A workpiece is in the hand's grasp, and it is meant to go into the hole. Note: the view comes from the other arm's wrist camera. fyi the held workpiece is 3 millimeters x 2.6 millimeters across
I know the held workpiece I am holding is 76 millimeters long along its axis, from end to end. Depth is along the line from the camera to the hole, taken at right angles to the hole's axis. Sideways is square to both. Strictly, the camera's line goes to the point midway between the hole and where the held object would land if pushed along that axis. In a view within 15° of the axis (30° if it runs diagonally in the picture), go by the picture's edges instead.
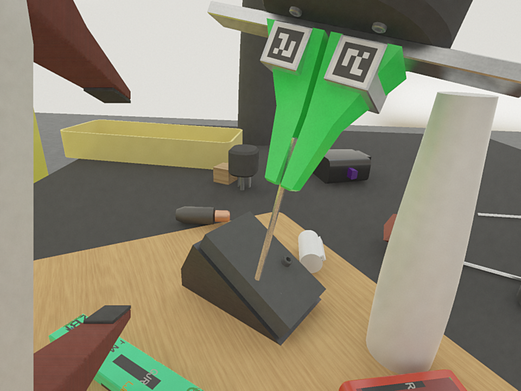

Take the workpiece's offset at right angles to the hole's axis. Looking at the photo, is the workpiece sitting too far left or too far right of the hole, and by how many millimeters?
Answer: Too far left, 6.4 mm

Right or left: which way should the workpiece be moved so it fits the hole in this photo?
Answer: right

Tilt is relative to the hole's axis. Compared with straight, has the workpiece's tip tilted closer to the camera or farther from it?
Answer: Closer to the camera.

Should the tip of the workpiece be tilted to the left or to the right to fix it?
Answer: The tip should be tilted to the left.

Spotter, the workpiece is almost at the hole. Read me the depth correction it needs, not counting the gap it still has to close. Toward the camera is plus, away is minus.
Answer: -31.9 mm

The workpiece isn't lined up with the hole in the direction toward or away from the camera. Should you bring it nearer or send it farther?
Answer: Farther

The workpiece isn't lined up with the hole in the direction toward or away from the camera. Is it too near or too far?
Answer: Too near
